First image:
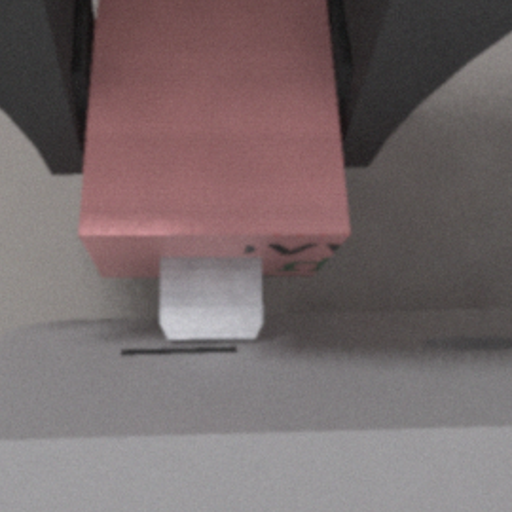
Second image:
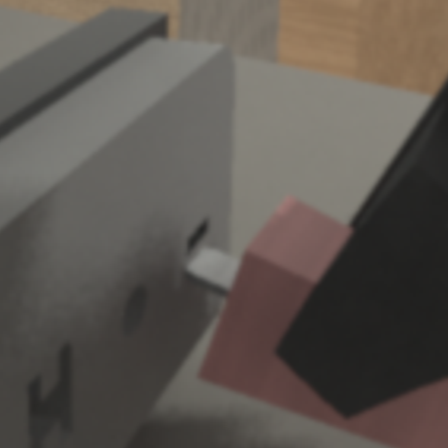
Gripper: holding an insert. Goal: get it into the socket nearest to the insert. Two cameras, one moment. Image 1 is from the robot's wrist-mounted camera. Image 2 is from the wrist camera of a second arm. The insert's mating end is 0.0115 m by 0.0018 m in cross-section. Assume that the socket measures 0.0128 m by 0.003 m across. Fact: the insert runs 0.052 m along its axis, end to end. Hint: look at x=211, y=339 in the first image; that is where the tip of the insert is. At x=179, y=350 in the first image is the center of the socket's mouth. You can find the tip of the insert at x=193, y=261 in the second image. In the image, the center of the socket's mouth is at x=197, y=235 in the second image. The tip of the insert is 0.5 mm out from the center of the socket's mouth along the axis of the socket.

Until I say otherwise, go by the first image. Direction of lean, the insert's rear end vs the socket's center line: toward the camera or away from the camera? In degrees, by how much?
Away, 17 degrees

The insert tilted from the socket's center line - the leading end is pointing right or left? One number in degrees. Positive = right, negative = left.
-1

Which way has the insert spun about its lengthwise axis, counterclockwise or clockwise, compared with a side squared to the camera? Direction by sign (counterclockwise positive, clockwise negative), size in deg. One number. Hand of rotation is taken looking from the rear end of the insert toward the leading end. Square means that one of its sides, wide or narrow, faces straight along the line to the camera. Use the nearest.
2
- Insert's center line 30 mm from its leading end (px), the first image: x=209, y=85
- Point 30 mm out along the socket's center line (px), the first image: x=171, y=67
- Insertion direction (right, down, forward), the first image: [0.03, 0.98, 0.18]
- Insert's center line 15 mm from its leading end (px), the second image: x=274, y=297
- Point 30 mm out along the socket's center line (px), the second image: x=370, y=258
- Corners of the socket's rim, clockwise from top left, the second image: x=208, y=215, x=208, y=231, x=186, y=257, x=186, y=240
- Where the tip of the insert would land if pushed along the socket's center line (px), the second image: x=191, y=261
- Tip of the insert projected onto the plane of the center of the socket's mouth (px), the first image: x=211, y=343

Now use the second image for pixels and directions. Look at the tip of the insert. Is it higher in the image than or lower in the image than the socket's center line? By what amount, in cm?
Lower, 0.4 cm

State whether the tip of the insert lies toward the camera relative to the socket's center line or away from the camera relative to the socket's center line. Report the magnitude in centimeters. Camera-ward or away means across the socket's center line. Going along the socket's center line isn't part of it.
Toward, 0.2 cm

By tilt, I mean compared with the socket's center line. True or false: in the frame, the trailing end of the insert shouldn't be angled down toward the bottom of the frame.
True

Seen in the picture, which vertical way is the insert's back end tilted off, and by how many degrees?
Down, 16°
